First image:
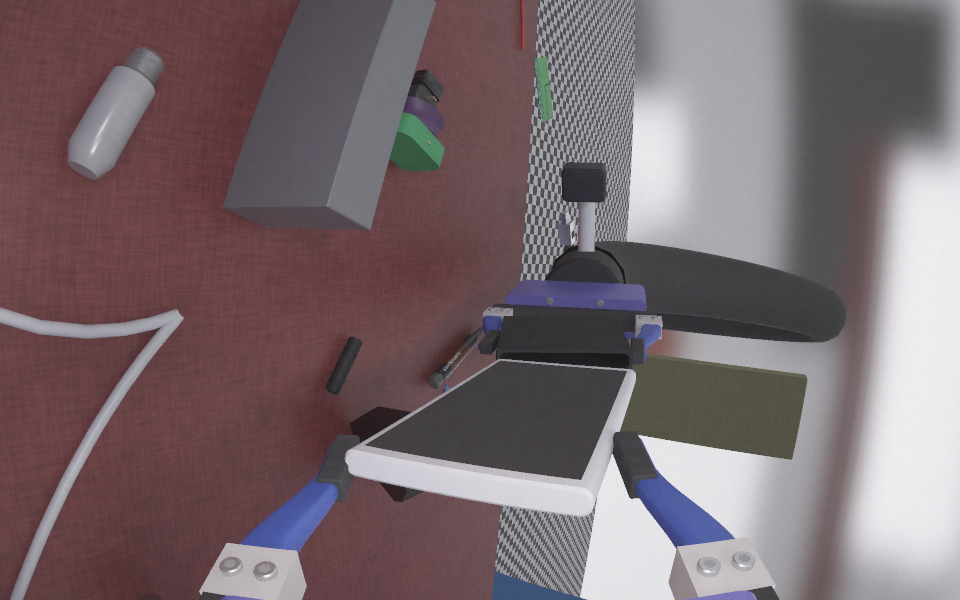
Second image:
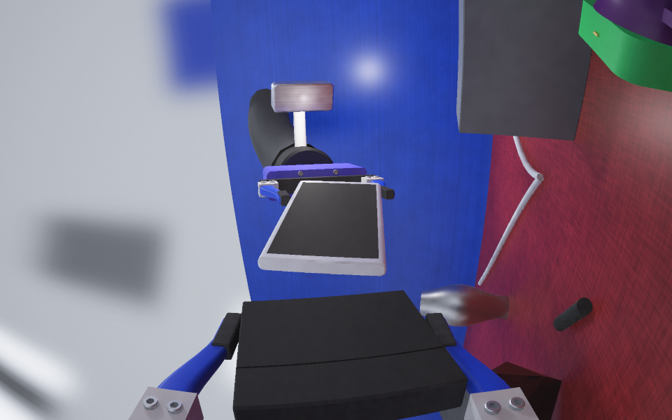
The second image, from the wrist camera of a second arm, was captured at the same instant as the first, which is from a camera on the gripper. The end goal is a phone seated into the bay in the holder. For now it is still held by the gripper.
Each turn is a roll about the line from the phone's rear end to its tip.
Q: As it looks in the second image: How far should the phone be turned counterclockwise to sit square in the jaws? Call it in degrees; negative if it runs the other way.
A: -2

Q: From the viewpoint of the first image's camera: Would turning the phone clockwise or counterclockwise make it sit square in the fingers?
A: Counterclockwise

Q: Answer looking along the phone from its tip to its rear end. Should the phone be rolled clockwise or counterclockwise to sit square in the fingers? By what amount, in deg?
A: Clockwise, 2°
